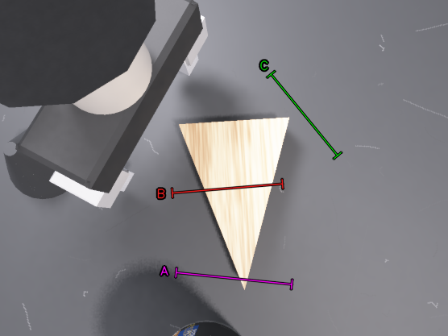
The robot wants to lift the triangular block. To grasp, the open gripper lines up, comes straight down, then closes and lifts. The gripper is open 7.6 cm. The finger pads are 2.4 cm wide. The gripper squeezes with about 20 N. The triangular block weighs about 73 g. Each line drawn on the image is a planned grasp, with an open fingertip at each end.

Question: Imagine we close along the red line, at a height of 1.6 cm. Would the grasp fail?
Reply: No
